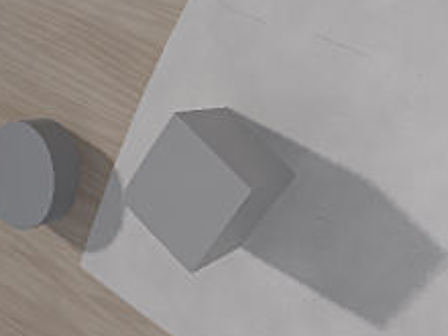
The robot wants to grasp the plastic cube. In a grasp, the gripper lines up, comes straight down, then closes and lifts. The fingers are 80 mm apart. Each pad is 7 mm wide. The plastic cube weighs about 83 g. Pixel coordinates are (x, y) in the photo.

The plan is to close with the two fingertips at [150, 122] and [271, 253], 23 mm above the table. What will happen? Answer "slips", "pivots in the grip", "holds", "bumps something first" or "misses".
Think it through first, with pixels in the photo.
Way in: clear.
The fingers overlap it by 22 mm from their tips.
Width at the pads: 45 mm
Once gripped, the pads press on it head-on.
Weight: about 83 g
Center of mass: [208, 185], 1 mm horizontally from the middle of where it's gripped
The pads can hold that.
Answer: holds
